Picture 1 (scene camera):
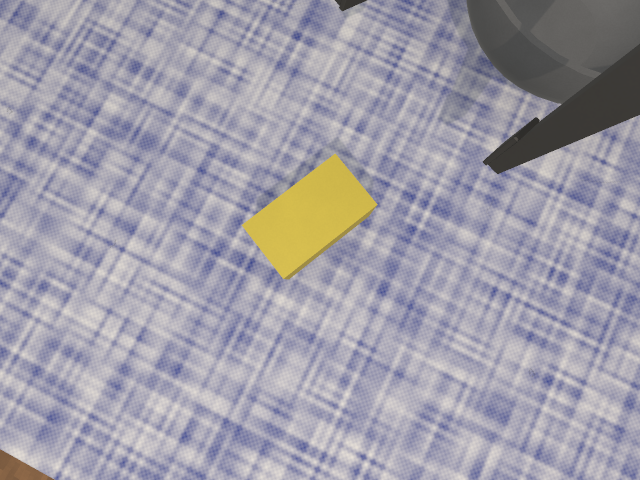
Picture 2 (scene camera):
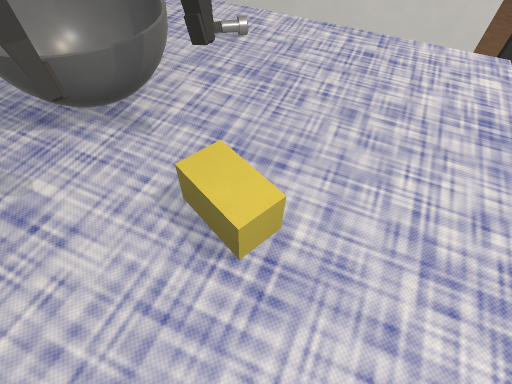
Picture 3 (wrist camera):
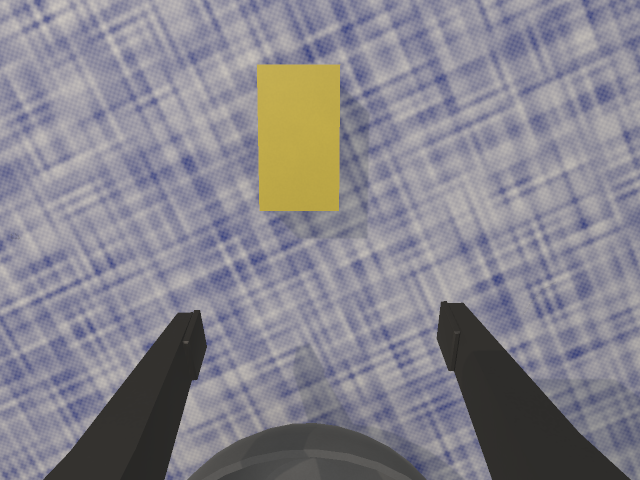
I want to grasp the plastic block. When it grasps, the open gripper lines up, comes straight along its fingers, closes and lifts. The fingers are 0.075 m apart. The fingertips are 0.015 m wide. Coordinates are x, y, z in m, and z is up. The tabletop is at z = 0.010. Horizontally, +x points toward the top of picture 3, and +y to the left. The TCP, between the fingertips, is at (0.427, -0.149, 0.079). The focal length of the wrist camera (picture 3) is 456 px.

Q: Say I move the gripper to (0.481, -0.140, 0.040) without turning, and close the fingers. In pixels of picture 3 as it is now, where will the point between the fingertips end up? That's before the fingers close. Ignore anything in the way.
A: (297, 157)

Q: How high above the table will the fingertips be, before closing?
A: 0.030 m

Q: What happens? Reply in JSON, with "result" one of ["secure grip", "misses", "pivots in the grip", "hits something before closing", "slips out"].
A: {"result": "secure grip"}
